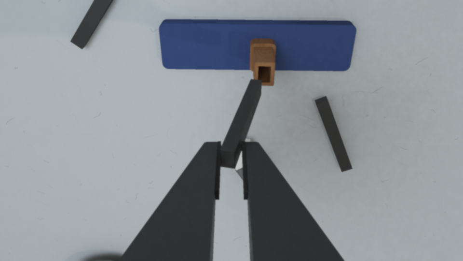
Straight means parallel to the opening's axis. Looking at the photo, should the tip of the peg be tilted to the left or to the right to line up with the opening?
To the left.
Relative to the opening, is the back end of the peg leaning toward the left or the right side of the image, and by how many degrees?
Toward the left side, 11 degrees
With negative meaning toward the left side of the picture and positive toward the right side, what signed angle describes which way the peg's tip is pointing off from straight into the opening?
+11°
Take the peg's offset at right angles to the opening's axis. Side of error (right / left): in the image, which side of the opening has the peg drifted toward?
Left
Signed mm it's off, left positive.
5 mm
